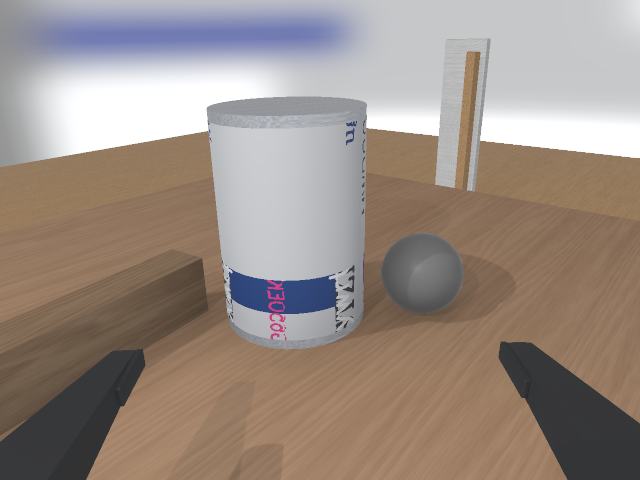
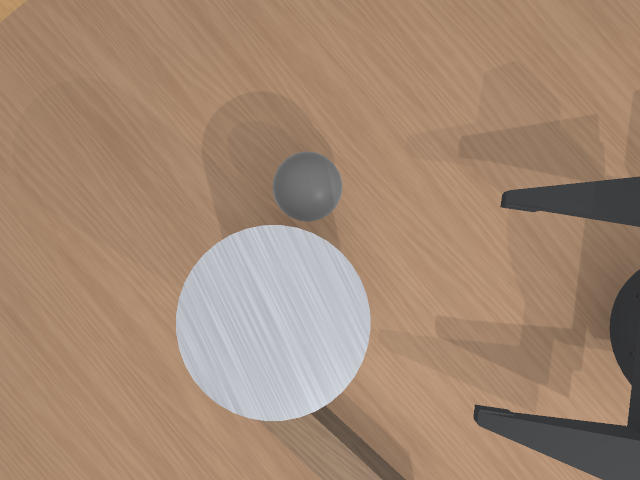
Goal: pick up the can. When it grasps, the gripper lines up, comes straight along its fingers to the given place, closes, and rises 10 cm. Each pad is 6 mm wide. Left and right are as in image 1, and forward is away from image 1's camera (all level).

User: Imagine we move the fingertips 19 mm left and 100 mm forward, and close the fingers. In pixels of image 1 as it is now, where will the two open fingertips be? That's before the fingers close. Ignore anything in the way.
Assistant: (174, 237) and (393, 233)

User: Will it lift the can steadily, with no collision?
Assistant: Yes.

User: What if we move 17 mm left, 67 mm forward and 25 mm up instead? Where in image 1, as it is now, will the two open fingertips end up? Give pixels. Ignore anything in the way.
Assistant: (149, 211) and (411, 206)

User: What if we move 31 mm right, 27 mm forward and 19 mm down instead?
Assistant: (259, 353) and (551, 347)

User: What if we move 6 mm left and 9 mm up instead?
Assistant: (118, 331) and (481, 323)
